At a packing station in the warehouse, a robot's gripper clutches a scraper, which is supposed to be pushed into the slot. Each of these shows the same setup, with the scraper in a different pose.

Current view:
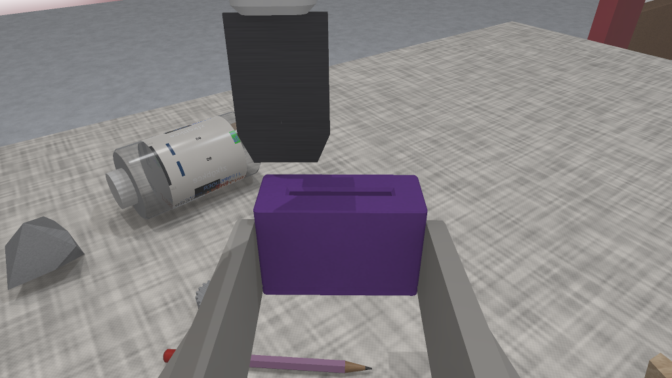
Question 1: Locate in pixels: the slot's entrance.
(340,191)
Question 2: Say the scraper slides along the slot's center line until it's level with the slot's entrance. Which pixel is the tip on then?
(286,166)
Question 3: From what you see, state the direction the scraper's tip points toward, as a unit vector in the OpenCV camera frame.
[0.01, 0.88, 0.48]

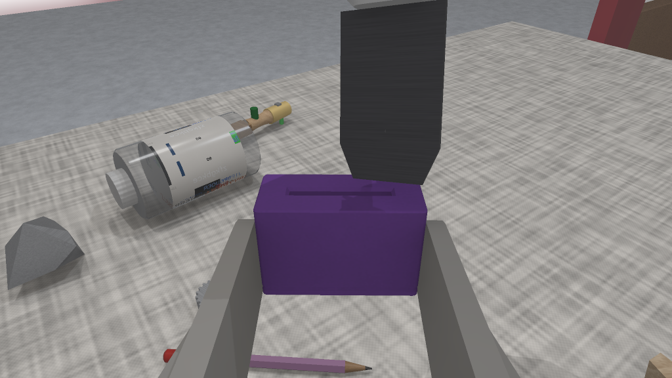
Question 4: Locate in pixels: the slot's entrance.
(340,191)
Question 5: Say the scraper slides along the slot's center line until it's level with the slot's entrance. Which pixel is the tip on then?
(385,204)
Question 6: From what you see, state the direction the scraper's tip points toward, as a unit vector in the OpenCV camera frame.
[0.00, 0.98, 0.19]

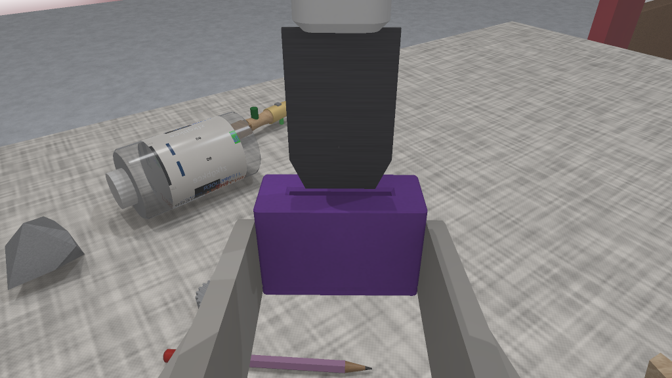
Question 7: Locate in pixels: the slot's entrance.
(340,191)
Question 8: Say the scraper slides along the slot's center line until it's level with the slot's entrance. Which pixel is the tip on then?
(340,191)
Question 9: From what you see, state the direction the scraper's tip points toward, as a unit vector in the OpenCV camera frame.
[0.00, 0.85, 0.52]

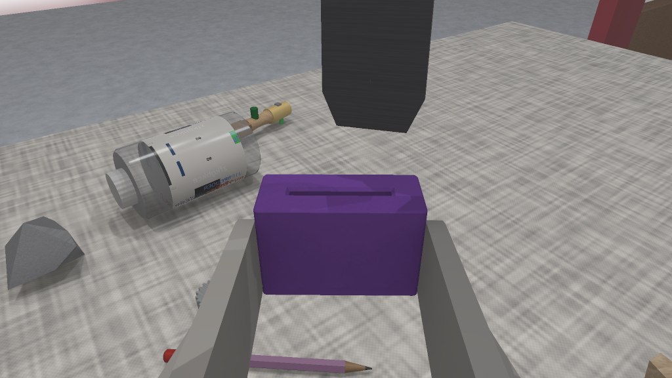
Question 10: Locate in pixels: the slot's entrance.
(340,191)
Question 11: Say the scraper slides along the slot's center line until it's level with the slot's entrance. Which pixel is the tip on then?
(368,182)
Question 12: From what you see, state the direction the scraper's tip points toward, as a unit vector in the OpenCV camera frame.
[0.00, 0.89, 0.45]

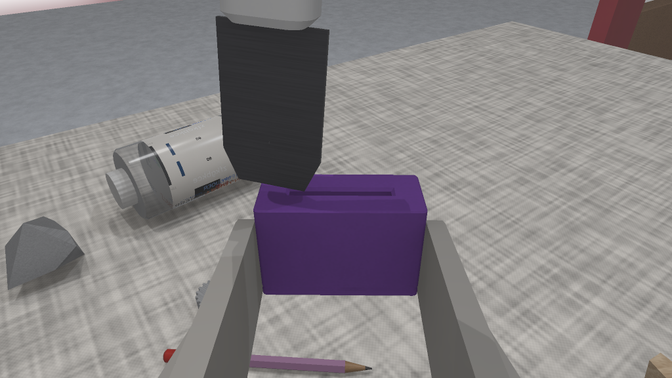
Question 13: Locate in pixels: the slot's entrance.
(340,191)
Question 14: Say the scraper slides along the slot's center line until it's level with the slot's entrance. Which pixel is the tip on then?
(272,190)
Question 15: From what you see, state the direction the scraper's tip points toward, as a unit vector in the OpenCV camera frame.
[-0.07, 0.86, 0.50]

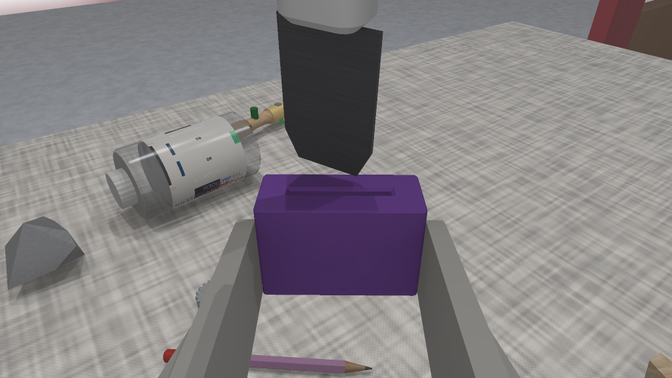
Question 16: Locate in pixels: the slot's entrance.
(340,191)
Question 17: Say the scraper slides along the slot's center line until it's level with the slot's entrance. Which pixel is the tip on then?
(327,174)
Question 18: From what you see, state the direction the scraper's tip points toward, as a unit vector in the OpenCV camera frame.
[-0.01, 0.75, 0.66]

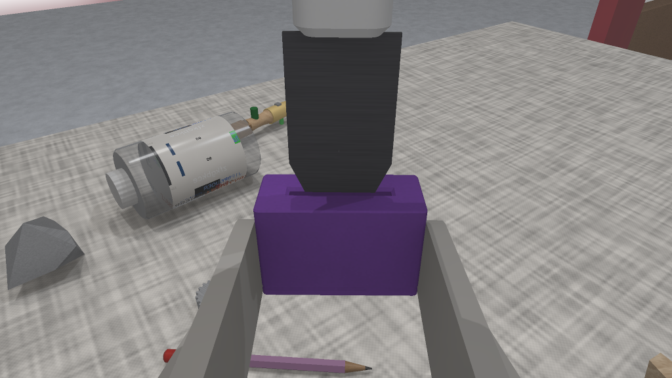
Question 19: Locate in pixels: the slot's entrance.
(340,191)
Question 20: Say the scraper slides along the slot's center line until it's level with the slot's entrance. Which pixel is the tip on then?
(339,192)
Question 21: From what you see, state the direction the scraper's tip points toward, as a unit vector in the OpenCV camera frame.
[-0.01, 0.85, 0.52]
